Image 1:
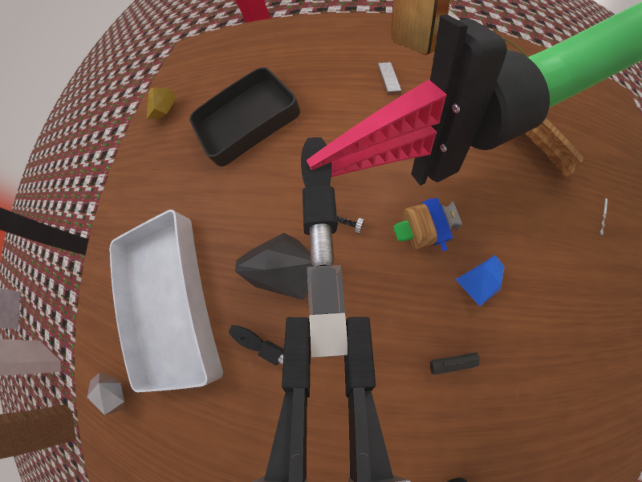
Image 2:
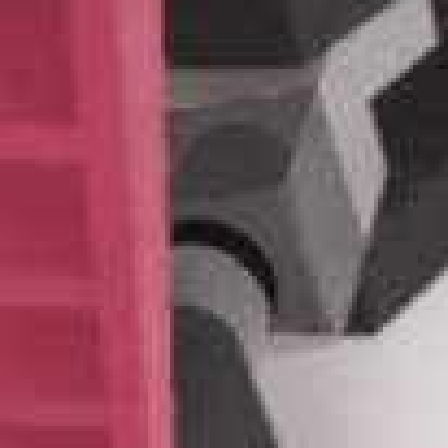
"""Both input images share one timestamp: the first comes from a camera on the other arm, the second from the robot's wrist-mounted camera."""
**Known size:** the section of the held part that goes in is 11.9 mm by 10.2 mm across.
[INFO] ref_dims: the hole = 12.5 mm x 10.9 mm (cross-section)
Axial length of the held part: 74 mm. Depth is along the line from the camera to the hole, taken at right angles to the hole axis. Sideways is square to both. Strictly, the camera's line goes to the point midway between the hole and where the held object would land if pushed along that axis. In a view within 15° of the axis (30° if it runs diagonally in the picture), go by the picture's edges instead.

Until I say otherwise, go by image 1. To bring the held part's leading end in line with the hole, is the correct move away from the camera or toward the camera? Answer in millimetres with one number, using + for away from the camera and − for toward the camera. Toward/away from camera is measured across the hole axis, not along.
0.2
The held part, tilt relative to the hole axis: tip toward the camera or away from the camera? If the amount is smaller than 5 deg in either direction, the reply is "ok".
ok
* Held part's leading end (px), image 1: (323, 267)
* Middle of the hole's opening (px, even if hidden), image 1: (323, 271)
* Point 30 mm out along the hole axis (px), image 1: (319, 209)
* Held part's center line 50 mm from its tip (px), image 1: (316, 173)
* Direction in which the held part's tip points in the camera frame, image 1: [0.06, 0.92, -0.38]
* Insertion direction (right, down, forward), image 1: [0.06, 0.93, -0.37]
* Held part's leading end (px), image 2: (209, 293)
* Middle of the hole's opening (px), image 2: (210, 283)
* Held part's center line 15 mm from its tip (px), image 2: (174, 385)
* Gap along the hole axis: 1.6 mm
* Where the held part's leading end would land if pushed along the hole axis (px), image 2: (213, 283)
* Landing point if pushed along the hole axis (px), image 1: (323, 271)
